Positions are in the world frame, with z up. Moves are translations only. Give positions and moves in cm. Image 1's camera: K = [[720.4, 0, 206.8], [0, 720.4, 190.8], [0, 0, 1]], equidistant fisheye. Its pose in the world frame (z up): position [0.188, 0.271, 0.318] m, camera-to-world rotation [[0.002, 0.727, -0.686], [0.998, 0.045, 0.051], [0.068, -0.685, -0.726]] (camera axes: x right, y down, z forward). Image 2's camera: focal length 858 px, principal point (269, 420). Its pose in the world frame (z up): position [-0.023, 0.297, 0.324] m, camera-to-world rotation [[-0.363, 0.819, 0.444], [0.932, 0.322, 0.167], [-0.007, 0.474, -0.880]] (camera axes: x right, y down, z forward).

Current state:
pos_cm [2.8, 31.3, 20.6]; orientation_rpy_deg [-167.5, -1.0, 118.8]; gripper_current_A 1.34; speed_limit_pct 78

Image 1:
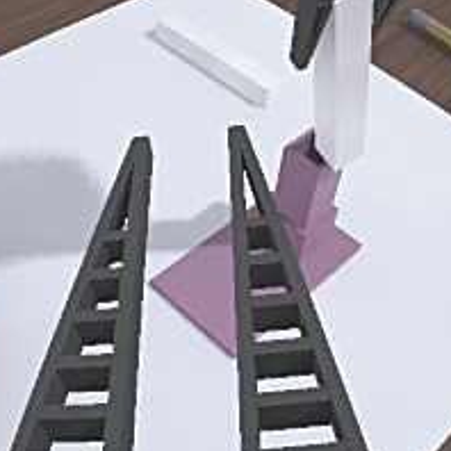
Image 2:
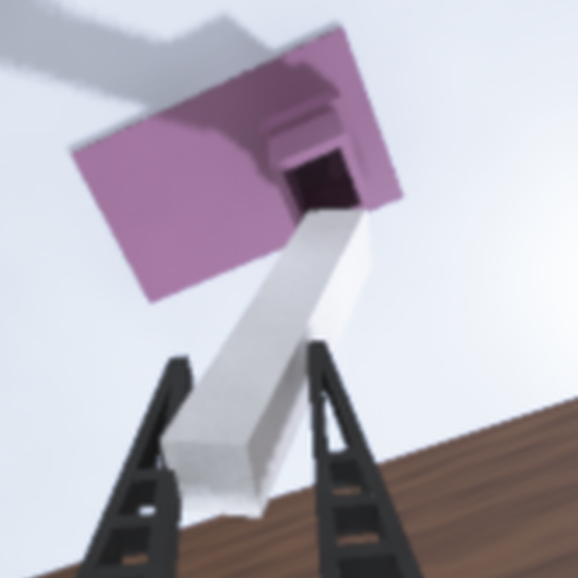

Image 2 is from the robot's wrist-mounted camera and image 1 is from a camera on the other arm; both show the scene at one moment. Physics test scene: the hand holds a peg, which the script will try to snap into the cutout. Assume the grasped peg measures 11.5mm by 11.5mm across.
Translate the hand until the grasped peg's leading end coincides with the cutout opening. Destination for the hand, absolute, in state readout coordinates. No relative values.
[2.1, 30.7, 20.0]
